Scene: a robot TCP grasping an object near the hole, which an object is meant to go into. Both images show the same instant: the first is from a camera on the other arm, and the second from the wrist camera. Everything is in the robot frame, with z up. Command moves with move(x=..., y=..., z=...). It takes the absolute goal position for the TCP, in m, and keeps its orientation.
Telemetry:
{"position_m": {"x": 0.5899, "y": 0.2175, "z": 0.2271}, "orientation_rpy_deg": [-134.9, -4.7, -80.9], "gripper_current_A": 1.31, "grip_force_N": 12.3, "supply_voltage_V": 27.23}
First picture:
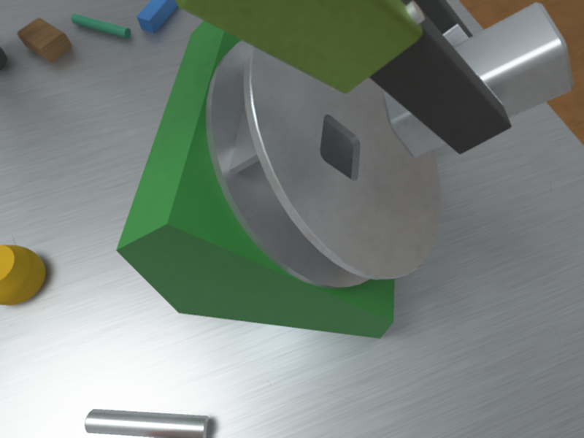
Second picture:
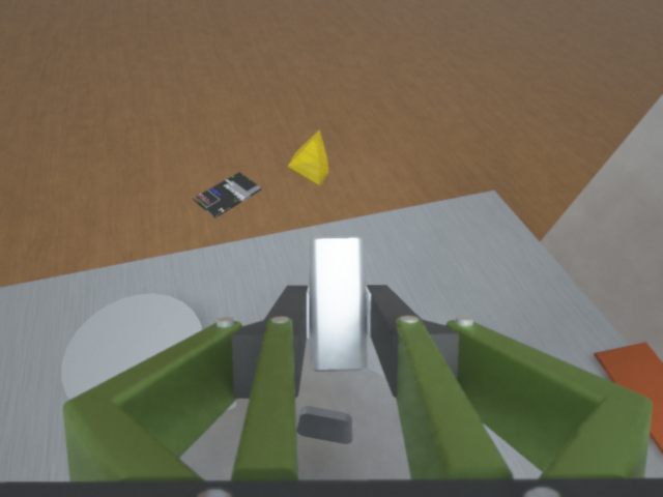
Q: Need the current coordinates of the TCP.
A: {"x": 0.5899, "y": 0.2175, "z": 0.2271}
